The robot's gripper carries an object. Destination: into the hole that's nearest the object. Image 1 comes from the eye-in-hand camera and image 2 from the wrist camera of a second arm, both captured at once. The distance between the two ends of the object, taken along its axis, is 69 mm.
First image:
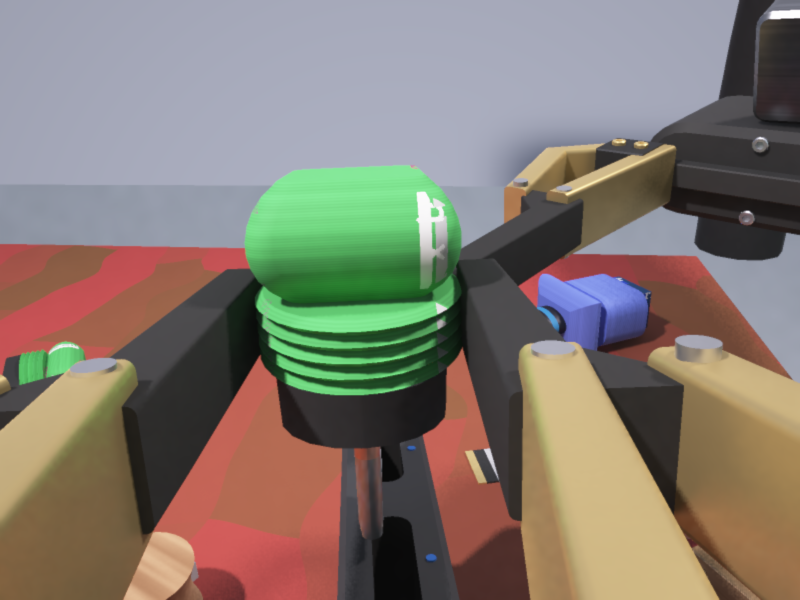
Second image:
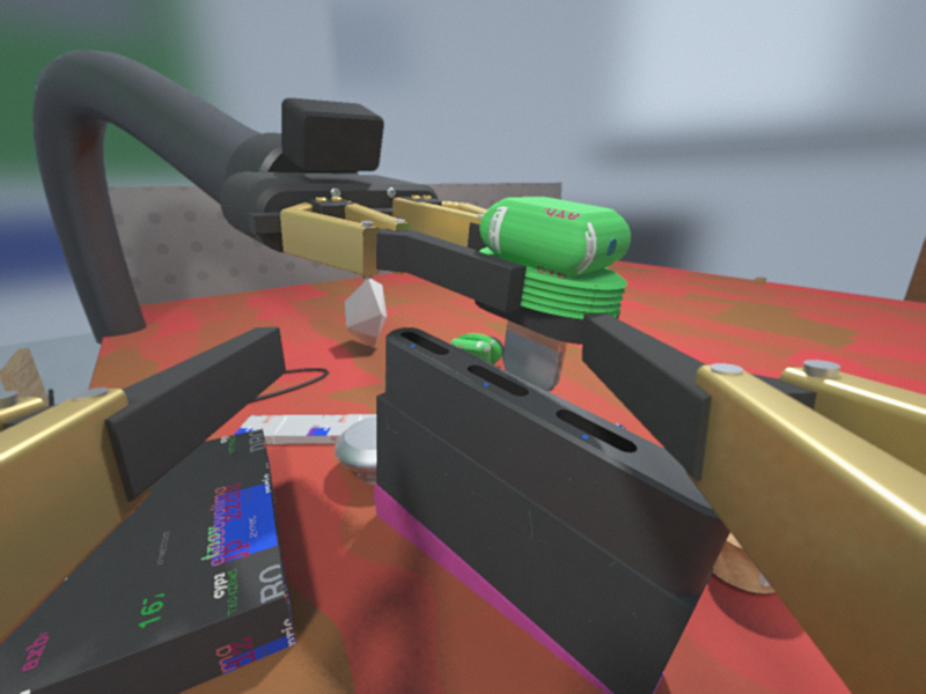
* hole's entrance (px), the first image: (394, 562)
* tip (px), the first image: (372, 506)
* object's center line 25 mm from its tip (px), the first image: (365, 395)
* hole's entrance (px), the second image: (496, 379)
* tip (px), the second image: (527, 379)
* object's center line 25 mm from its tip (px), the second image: (537, 322)
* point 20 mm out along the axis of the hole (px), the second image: (502, 336)
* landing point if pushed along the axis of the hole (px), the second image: (526, 388)
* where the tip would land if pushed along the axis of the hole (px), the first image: (373, 526)

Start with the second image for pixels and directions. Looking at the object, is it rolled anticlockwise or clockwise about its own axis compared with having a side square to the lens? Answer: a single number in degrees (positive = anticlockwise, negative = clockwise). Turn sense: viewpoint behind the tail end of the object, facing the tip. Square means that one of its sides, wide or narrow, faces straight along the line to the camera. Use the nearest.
-32

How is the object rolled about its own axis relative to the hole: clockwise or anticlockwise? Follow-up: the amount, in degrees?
1 degree clockwise

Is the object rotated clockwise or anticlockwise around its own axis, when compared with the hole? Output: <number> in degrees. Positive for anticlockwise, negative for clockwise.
-1

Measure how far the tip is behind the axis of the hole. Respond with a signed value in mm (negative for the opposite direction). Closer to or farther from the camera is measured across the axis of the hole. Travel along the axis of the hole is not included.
-4

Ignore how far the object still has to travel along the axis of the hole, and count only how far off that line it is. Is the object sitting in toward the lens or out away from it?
in

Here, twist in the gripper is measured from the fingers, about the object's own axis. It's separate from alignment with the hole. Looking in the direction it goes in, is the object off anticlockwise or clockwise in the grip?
anticlockwise

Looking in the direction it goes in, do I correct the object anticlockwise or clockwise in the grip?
clockwise
